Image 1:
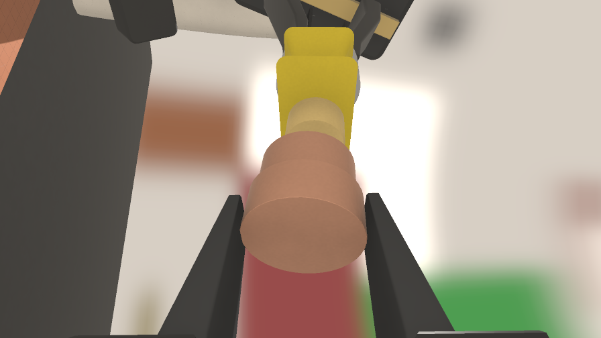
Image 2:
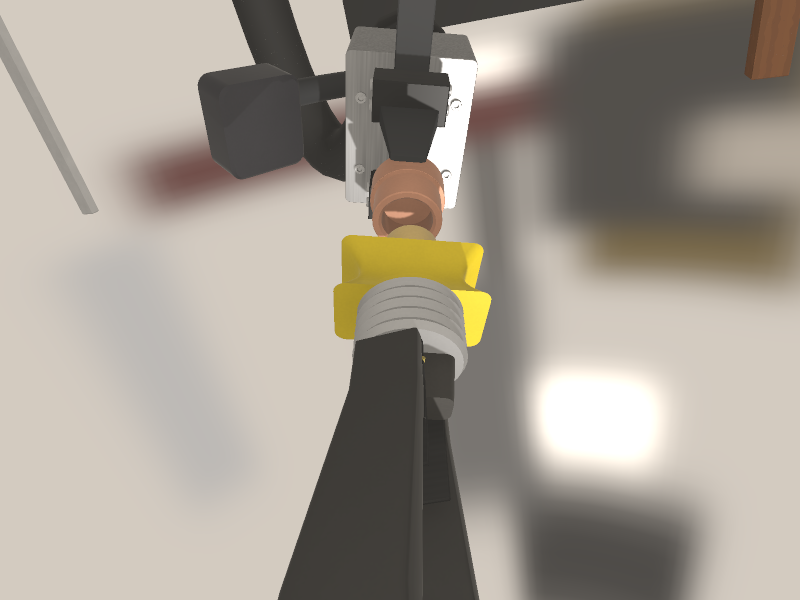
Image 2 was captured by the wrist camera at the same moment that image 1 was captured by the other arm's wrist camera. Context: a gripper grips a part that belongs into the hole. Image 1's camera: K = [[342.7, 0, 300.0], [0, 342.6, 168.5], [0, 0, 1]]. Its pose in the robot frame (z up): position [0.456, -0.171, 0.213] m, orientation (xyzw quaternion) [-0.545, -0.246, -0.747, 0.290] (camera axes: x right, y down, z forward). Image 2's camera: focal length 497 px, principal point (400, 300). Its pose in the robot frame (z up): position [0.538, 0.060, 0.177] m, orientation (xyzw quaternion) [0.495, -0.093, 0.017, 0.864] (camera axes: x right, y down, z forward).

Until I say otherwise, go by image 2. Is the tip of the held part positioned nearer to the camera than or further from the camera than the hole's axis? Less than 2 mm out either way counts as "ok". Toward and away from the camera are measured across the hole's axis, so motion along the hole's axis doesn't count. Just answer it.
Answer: ok
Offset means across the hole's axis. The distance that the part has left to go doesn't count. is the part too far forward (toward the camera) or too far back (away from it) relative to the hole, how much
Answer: too far back, 1.3 mm
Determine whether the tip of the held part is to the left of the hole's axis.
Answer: No
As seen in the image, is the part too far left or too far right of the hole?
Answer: Too far right
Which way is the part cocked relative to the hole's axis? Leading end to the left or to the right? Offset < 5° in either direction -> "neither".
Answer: neither
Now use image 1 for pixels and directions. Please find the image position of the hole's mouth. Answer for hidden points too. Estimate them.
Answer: (308, 167)
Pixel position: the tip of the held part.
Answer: (314, 144)
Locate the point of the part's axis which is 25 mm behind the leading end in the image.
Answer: (317, 100)
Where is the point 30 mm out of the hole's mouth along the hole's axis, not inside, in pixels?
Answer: (312, 107)
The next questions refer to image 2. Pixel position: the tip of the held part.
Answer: (410, 245)
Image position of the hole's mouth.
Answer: (407, 222)
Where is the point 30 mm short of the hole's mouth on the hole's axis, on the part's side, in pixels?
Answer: (406, 277)
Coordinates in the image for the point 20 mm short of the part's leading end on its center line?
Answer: (410, 285)
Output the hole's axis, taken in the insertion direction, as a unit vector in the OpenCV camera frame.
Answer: [0.02, -0.70, 0.72]
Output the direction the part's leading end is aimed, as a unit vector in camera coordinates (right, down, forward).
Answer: [0.02, -0.70, 0.72]
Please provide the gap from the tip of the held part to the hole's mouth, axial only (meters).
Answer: 0.0119
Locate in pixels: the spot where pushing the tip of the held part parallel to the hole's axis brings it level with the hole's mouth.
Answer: (410, 225)
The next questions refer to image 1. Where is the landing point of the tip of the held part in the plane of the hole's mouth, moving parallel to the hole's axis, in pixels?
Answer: (312, 171)
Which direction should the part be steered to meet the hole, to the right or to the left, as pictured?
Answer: It should be steered to the left.
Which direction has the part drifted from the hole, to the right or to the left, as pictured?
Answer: It has drifted to the right.
